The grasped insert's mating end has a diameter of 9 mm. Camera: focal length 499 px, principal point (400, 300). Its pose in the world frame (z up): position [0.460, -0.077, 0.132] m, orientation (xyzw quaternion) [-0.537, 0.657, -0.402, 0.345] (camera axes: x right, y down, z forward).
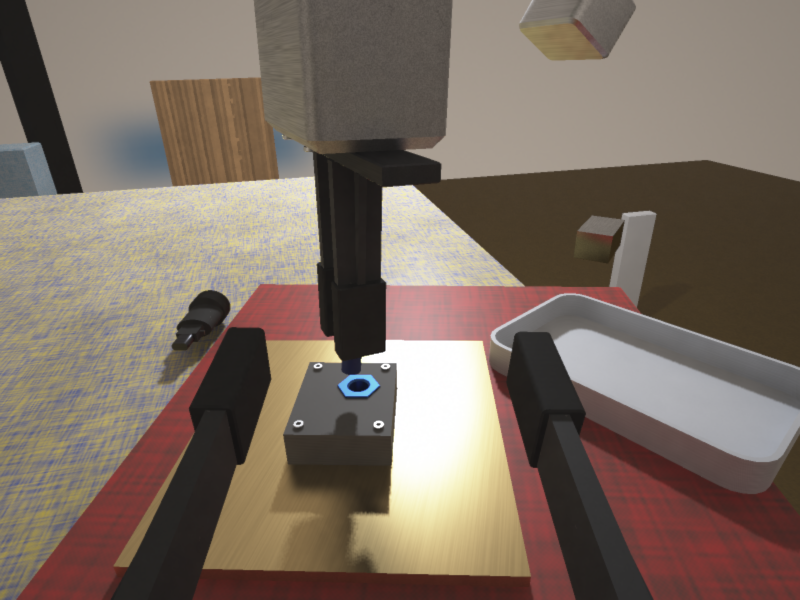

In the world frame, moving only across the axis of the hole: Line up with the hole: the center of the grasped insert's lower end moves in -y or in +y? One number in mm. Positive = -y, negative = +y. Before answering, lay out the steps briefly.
Move right ≈ 3.0 mm, along [-0.06, -1.00, 0.00]
Move away from the camera ≈ 4.1 mm, along [1.00, -0.06, 0.00]
y: 3.0 × -1.0 + 4.1 × -0.06 = -3.2 mm
Answer: 3.2
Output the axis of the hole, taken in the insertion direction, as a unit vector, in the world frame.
[0.00, 0.00, -1.00]
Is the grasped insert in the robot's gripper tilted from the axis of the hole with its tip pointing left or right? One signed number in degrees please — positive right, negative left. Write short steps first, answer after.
Tip at (351, 369)
10 mm back along its center line: (352, 350)
If it were straight, that would be at (349, 351)
The difference has a component of 2.8 px right
At about 2.23 px/mm, that's 2.8 / 2.23 = 1.3 mm
Its tail end leans asin(1.3 / 10) = 7° that way, so its tip points left
Answer: -7
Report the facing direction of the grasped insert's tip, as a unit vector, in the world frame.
[-0.03, 0.13, -0.99]
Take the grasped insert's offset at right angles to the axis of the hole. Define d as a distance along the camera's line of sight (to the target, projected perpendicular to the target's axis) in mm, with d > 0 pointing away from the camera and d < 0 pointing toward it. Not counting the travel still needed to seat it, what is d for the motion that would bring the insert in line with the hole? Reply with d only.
4.1
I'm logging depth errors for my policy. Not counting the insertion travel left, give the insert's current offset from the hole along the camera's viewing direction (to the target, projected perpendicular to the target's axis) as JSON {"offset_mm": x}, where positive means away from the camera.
{"offset_mm": -4.1}
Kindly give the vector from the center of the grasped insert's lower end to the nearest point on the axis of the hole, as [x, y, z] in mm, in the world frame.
[3.9, -3.3, 0.0]
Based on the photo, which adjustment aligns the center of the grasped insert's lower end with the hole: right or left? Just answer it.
right
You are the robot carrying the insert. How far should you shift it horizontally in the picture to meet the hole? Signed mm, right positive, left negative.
+3.0 mm
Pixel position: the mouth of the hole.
(358, 385)
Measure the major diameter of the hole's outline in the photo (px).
19 px
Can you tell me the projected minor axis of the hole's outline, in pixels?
11 px
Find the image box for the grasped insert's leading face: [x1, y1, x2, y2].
[341, 364, 360, 375]
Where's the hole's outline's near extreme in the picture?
(359, 390)
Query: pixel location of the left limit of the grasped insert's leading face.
(341, 369)
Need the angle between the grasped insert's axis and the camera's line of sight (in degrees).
59°
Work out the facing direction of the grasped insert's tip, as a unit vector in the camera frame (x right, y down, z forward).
[-0.10, 0.92, 0.39]
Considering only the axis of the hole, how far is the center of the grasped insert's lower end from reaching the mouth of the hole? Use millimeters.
11.7 mm
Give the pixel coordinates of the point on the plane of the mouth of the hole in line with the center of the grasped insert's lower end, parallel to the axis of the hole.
(352, 390)
